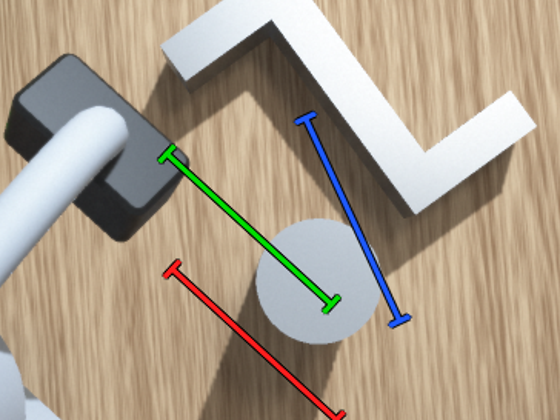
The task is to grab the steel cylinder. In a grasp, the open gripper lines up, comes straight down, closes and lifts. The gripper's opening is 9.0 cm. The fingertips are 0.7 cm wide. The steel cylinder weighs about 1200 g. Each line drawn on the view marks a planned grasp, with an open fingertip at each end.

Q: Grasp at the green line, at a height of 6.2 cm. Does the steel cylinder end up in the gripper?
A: No.
